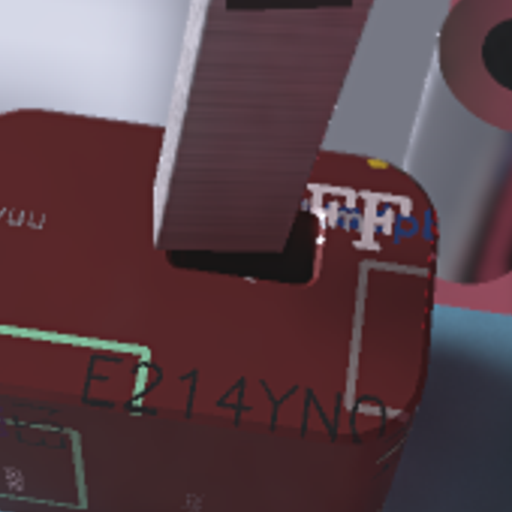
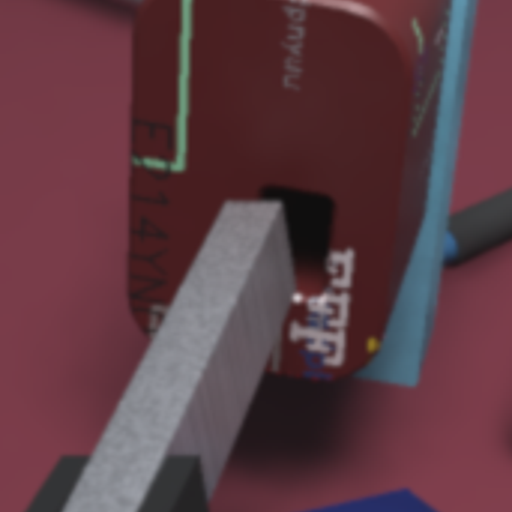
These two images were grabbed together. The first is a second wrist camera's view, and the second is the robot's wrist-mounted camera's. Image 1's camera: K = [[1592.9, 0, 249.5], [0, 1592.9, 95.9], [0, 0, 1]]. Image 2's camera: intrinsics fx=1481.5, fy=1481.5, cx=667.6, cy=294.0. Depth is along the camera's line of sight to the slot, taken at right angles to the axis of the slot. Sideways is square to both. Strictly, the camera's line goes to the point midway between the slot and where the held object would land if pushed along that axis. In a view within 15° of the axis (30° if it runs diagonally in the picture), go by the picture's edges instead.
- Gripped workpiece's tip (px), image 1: x=218, y=220
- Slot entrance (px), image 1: x=246, y=236
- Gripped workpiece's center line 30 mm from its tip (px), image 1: x=259, y=71
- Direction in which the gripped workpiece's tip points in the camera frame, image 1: [-0.15, 0.53, 0.83]
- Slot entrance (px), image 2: x=293, y=245
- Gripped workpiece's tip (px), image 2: x=261, y=247
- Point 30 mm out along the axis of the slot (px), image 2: x=237, y=356
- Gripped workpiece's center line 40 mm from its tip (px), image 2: x=171, y=440
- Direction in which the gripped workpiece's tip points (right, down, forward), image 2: [0.02, -0.56, 0.83]
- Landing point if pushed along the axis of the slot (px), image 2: x=275, y=222
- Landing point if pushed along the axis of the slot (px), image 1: x=216, y=253

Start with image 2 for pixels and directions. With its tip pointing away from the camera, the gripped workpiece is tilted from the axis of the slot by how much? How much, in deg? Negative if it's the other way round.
-5

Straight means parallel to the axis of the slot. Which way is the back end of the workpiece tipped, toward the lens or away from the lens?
Away from the lens

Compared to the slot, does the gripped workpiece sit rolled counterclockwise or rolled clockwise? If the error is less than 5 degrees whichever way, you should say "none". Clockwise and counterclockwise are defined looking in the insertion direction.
Counterclockwise

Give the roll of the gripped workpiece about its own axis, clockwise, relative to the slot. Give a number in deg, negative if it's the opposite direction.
-11

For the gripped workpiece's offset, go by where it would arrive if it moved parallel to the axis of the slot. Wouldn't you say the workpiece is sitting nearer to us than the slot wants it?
Yes
